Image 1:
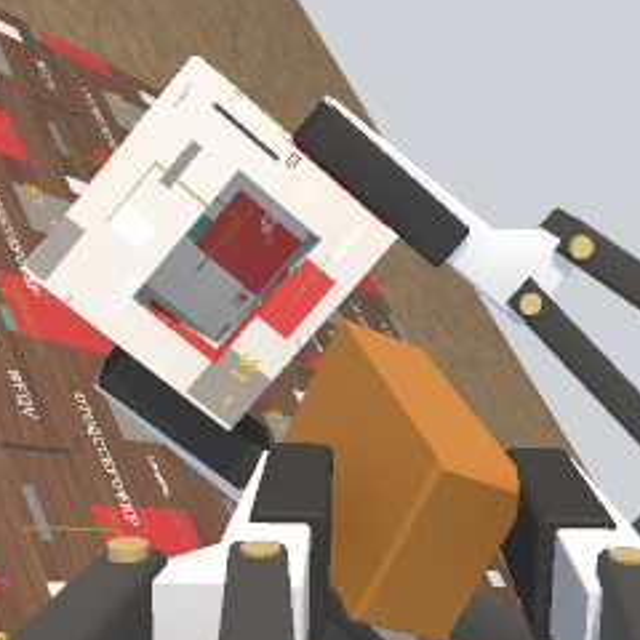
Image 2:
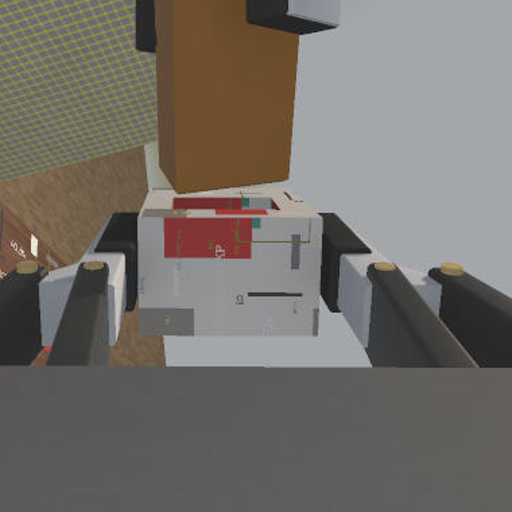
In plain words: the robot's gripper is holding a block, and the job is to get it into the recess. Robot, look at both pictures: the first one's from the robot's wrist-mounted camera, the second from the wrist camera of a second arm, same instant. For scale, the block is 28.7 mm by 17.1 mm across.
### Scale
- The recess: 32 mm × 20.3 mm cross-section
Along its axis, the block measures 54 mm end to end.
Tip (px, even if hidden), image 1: x=346, y=398
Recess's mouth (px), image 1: x=226, y=268
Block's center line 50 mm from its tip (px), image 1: x=434, y=543
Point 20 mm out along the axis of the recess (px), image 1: x=224, y=289
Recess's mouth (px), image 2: x=224, y=203
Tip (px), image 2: x=222, y=176
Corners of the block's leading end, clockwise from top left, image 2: x=163, y=171, x=259, y=160, x=283, y=181, x=179, y=194
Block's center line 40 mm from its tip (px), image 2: x=225, y=12
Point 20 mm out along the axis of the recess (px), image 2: x=224, y=138
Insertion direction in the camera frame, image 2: [0.00, 0.99, 0.17]
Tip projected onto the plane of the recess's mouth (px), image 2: x=221, y=225
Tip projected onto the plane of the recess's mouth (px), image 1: x=341, y=379
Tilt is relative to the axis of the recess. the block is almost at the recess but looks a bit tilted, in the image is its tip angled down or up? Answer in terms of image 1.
its tip is angled up.
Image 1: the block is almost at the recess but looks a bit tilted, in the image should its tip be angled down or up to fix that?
its tip should be angled down.
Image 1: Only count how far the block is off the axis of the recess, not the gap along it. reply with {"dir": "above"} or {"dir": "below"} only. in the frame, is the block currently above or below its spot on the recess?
{"dir": "below"}
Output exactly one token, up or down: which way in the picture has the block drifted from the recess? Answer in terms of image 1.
down
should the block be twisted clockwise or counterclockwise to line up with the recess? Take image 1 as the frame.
clockwise
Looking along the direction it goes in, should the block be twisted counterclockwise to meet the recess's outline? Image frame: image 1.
No.
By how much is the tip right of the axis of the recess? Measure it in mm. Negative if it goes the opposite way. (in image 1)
21.8
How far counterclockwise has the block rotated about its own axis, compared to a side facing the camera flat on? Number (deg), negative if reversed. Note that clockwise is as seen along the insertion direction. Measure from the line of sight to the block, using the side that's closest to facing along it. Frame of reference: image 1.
36
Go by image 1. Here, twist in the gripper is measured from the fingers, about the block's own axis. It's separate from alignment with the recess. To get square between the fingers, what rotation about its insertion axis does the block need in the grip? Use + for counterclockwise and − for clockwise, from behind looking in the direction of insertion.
26°
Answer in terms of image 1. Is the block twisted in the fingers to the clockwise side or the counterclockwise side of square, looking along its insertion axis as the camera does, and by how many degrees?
the clockwise side, 26 degrees
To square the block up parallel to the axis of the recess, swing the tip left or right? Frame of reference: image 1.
Right
